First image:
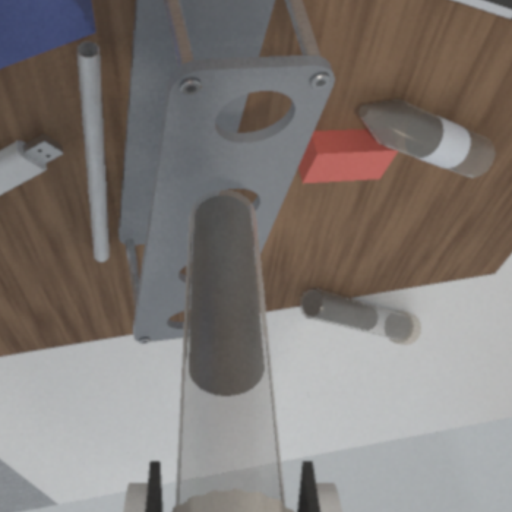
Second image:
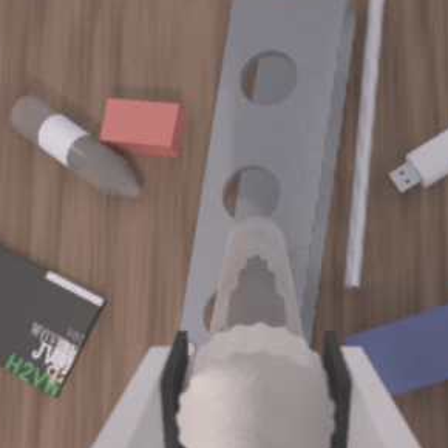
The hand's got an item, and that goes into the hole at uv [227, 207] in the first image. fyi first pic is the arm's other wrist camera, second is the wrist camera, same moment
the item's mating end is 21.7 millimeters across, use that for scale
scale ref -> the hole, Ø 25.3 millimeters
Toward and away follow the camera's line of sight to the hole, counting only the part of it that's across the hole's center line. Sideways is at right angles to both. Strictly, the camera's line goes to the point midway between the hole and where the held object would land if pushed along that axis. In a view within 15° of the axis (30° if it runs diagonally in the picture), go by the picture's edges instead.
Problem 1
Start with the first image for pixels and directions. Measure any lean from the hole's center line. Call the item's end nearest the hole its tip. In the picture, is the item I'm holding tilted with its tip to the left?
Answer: No

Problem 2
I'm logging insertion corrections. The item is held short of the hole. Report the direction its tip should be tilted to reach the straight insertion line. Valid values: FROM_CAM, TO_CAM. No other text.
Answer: TO_CAM

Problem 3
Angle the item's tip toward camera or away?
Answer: toward

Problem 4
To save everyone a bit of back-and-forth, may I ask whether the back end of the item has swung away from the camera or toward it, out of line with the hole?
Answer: Toward

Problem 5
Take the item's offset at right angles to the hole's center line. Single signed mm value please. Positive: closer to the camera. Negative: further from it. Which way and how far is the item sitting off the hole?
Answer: 27.9

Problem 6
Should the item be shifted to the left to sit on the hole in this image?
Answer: No
